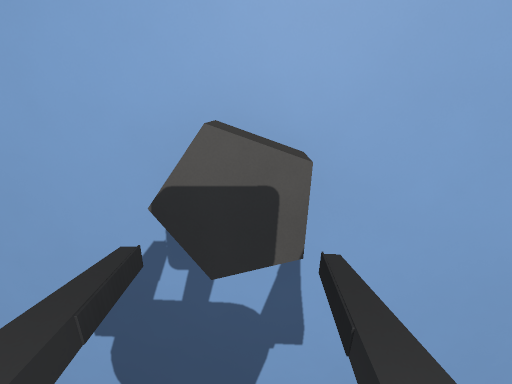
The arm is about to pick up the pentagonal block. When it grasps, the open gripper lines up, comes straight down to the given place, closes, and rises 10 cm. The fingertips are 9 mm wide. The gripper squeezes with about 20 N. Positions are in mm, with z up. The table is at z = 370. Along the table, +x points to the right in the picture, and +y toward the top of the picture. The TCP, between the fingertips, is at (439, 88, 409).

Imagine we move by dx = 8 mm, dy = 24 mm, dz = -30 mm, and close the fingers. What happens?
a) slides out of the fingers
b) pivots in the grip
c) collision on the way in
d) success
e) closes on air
c
